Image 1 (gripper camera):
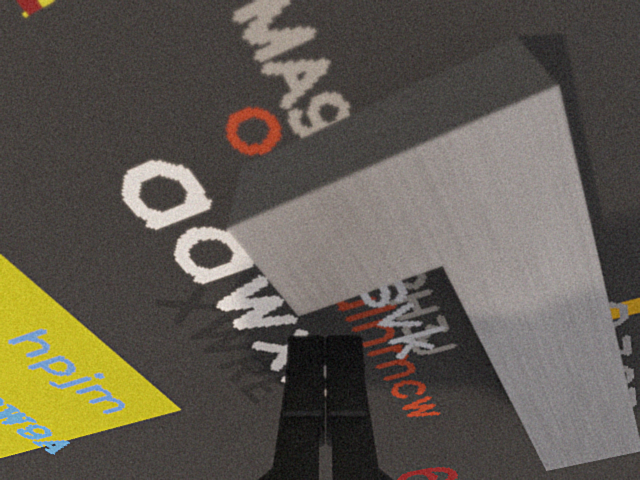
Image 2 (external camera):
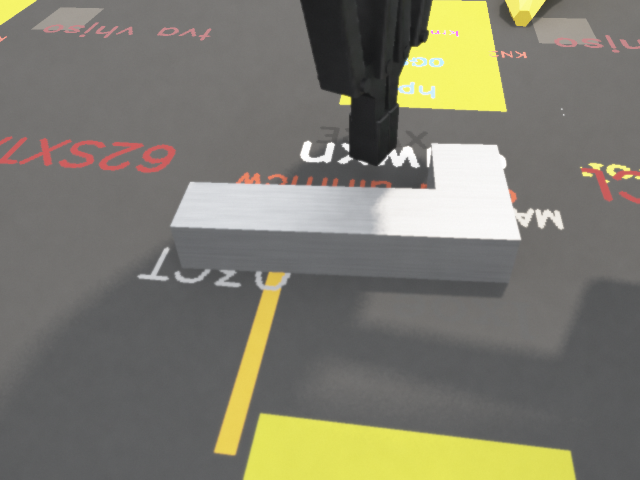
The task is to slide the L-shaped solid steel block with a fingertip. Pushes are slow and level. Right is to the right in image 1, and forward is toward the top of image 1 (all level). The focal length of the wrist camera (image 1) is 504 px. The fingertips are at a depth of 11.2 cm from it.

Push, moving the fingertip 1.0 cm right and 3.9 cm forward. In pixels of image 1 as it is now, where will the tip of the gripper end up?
[383, 211]

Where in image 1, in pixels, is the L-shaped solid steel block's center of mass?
[499, 291]

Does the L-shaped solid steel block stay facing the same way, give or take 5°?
No

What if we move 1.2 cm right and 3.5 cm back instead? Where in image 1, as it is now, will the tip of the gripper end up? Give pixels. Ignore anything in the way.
[368, 433]

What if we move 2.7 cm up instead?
[325, 475]

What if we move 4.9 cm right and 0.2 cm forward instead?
[545, 348]
